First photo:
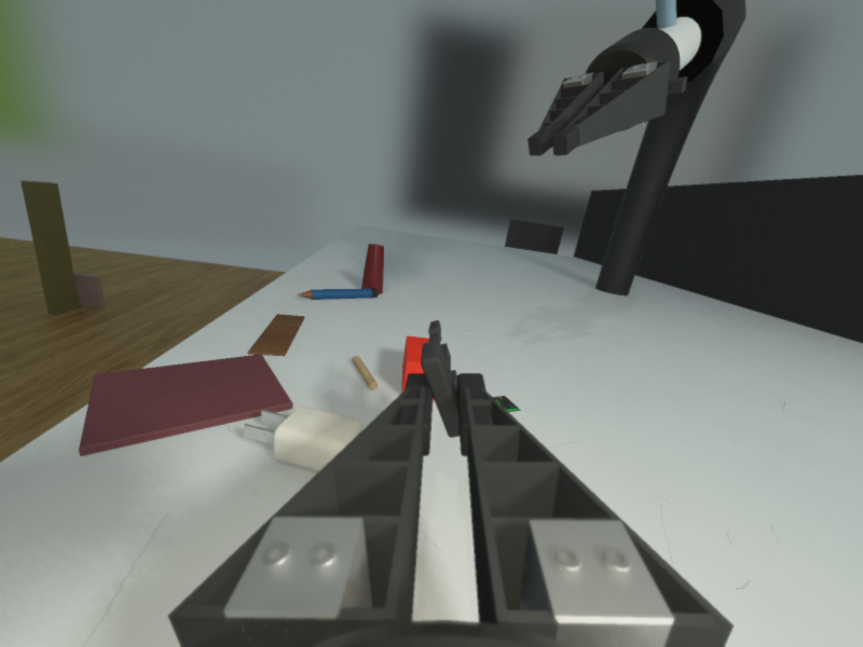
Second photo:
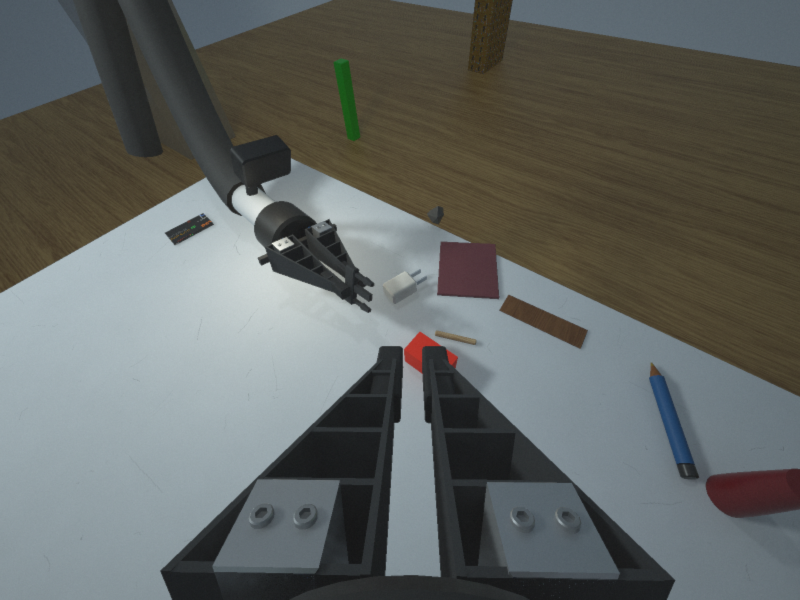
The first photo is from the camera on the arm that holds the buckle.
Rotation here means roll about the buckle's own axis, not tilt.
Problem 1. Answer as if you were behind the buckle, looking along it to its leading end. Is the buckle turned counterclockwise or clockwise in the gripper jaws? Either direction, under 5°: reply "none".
Counterclockwise

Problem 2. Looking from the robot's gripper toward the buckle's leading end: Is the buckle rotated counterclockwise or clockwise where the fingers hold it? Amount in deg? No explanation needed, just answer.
Counterclockwise, 16°

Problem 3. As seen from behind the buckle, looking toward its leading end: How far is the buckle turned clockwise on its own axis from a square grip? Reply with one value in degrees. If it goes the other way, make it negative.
-16
